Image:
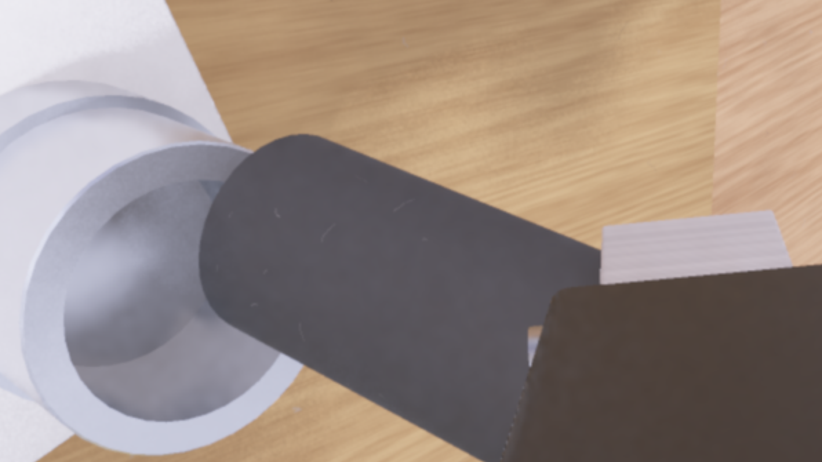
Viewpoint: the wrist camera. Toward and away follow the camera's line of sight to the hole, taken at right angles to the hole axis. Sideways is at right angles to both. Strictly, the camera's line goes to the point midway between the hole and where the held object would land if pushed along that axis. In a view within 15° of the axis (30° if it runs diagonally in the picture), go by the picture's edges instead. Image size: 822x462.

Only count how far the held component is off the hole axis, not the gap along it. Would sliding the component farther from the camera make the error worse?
Yes
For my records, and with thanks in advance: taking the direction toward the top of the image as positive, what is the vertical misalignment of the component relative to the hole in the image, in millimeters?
+15.7 mm
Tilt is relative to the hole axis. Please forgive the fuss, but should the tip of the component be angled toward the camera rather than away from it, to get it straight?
No
